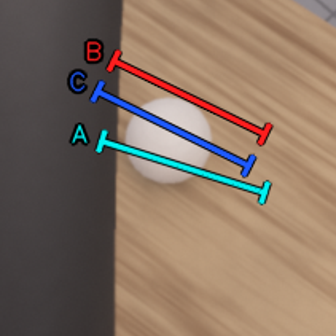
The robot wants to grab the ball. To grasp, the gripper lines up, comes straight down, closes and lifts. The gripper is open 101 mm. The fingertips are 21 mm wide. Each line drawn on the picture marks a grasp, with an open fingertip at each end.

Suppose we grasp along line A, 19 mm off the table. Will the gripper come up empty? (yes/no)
no
